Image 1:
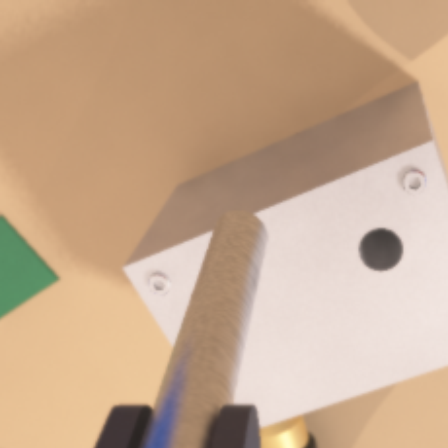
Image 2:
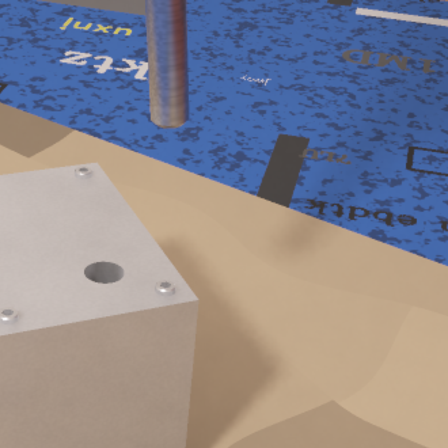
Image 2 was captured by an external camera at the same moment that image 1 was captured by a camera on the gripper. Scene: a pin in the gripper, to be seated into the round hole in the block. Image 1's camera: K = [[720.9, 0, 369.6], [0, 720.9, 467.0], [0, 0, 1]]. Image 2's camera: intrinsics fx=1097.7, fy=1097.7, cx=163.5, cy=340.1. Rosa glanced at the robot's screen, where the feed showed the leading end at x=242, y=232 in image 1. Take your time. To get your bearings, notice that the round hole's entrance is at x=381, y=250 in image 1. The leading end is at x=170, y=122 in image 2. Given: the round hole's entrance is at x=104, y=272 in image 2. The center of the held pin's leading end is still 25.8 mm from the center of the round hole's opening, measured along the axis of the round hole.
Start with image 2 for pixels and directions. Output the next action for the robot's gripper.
Tilt the pin's back end 5° right, pivoting on its leading end. Move the pin 13.0 mm left and 22.7 mm toward the camera. Then slide it straight in.
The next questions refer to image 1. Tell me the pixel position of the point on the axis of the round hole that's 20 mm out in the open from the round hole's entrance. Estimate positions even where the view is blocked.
x=382, y=294
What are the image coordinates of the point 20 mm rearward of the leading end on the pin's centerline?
x=224, y=298
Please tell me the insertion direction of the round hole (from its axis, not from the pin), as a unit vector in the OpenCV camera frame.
[0.00, -0.62, 0.78]
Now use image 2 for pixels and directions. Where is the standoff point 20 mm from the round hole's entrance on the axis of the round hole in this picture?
x=106, y=191
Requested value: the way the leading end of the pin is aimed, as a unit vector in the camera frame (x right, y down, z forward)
[0.04, 0.81, 0.59]
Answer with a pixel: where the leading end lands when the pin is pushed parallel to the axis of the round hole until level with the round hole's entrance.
x=163, y=223
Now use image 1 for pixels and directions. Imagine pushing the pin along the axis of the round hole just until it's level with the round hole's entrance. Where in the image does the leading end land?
x=261, y=181
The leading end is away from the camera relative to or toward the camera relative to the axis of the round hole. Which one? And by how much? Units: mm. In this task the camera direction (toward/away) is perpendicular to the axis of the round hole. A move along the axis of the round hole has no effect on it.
Toward, 8.8 mm
